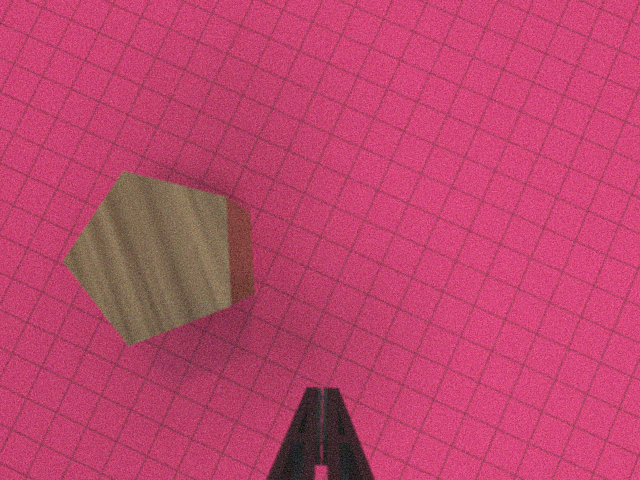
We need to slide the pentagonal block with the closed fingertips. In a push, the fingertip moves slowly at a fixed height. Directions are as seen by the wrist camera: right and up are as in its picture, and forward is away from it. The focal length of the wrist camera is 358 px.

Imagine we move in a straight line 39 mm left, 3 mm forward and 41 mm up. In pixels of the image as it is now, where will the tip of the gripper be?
(207, 274)

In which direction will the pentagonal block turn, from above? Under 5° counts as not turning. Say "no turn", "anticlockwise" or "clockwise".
anticlockwise

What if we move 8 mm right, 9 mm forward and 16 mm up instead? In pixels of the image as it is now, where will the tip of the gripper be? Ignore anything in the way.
(345, 343)

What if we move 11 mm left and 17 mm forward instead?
(292, 379)
